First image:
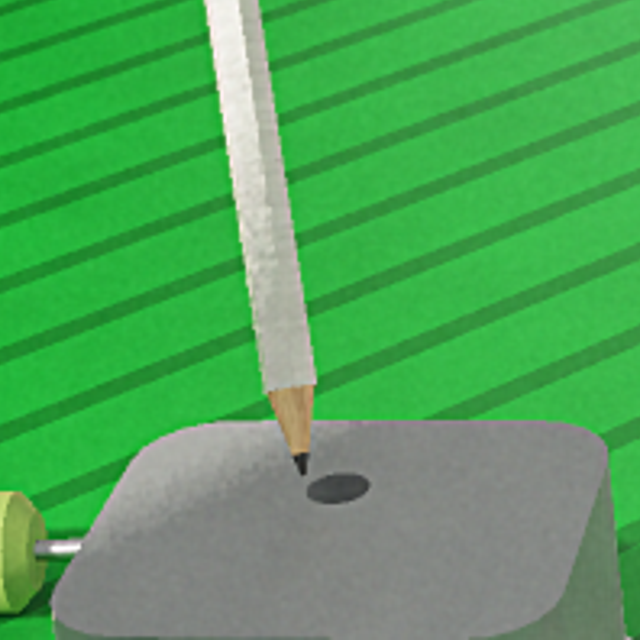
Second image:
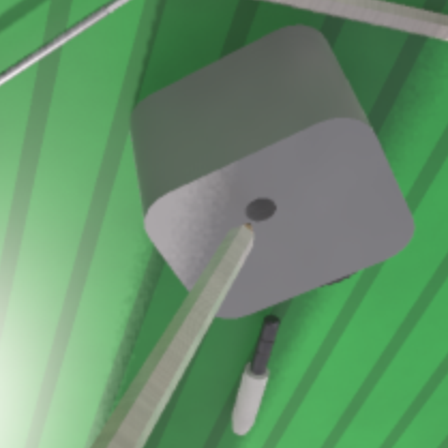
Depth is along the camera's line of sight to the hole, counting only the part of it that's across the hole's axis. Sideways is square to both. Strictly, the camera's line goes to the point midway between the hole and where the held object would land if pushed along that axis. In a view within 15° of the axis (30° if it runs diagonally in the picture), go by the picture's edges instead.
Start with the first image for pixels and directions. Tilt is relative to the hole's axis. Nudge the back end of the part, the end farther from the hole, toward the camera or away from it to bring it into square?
Toward the camera

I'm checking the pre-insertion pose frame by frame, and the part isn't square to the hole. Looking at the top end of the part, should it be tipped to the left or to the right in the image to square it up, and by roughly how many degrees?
To the right, about 2.0°

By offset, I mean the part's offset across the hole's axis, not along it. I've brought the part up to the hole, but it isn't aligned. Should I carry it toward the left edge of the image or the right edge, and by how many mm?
The right edge, 4 mm

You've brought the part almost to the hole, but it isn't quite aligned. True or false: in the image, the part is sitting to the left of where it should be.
True
